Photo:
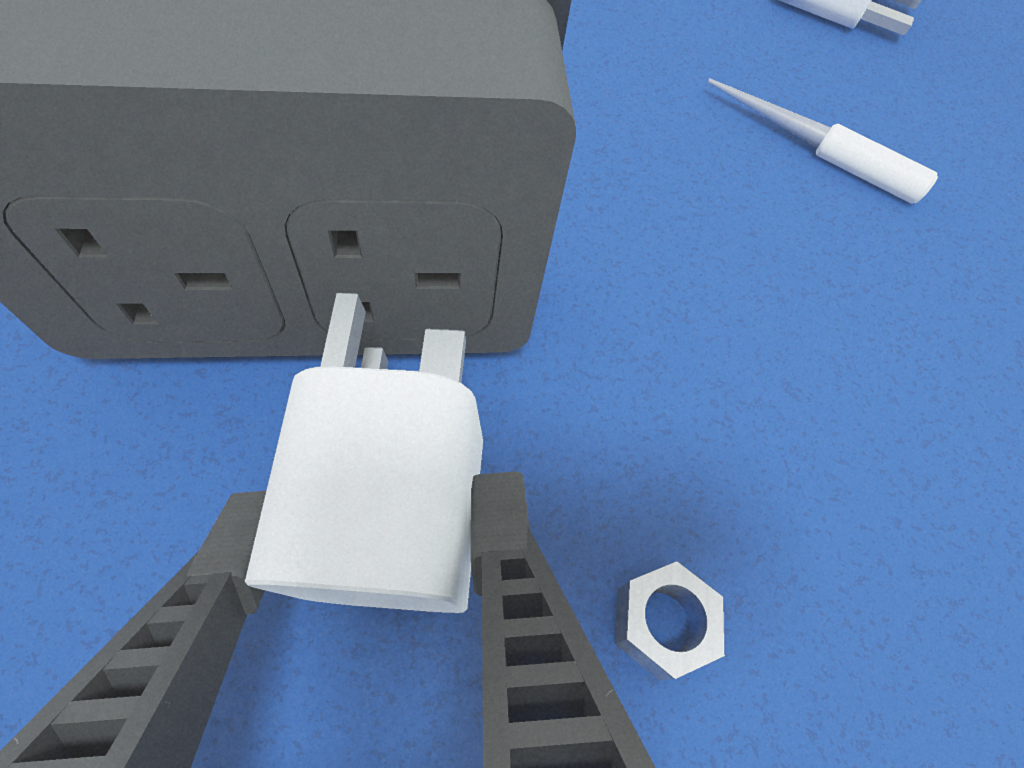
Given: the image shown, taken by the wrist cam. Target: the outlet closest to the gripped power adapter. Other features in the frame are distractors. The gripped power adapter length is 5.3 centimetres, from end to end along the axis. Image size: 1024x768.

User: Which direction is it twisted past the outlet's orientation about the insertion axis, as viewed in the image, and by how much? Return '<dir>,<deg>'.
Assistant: counterclockwise,7
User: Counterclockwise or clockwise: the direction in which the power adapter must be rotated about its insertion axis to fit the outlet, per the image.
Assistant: clockwise
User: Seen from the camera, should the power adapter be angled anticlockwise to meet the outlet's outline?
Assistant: No
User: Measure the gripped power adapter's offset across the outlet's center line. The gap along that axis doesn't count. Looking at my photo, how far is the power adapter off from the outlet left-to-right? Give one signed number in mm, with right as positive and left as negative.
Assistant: +2.0 mm
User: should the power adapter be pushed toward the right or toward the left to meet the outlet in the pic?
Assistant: toward the left
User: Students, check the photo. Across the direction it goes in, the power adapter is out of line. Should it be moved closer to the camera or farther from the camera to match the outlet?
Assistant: Closer
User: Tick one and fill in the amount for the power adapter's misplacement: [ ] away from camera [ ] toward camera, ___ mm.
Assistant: Away from camera, 6.3 mm
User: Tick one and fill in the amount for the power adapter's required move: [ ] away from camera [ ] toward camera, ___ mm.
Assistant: Toward camera, 6.3 mm
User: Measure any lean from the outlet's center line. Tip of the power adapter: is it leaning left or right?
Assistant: Right.
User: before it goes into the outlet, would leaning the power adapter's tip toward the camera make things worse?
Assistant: yes
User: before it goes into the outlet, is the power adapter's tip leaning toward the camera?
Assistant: yes
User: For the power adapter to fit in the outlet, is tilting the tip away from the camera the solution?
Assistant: Yes
